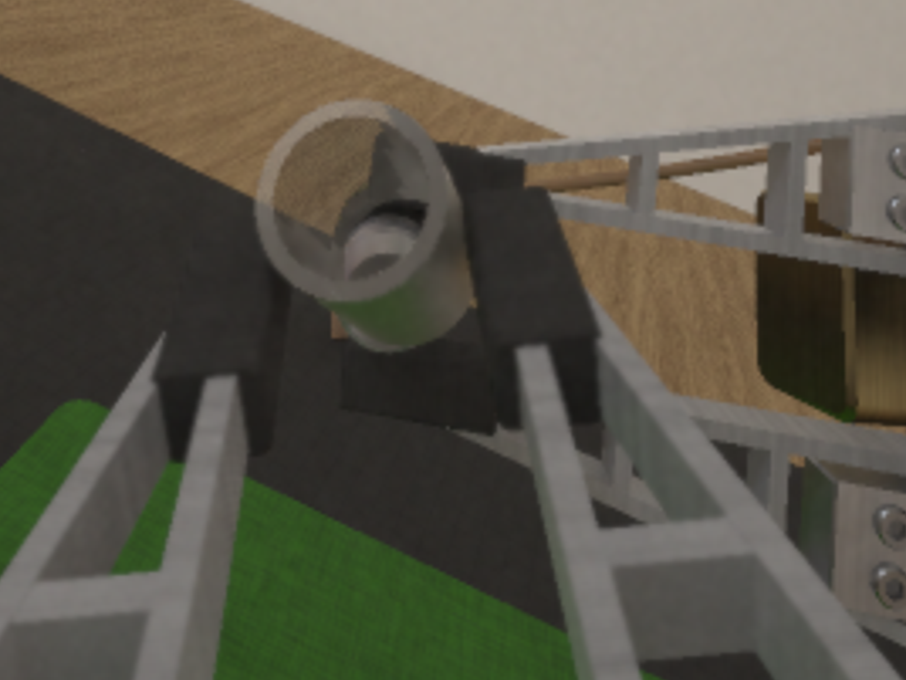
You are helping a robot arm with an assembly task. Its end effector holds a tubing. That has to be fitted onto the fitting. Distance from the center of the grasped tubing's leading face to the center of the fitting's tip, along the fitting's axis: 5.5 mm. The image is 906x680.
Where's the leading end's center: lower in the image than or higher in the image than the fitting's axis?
higher
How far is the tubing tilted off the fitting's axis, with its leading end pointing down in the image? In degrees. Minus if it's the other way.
24
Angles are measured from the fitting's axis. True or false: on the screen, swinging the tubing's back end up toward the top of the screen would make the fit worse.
True
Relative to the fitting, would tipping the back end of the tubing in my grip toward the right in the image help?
Yes
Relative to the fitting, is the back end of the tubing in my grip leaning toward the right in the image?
No
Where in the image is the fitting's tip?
(387, 300)
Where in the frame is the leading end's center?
(404, 262)
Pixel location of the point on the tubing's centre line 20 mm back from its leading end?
(377, 228)
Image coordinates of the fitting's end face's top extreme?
(387, 252)
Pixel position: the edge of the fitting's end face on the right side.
(433, 301)
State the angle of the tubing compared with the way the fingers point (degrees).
47
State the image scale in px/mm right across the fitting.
6.8
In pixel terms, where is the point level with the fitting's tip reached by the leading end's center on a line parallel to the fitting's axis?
(403, 253)
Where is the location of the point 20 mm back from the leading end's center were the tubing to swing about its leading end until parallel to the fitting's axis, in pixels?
(404, 302)
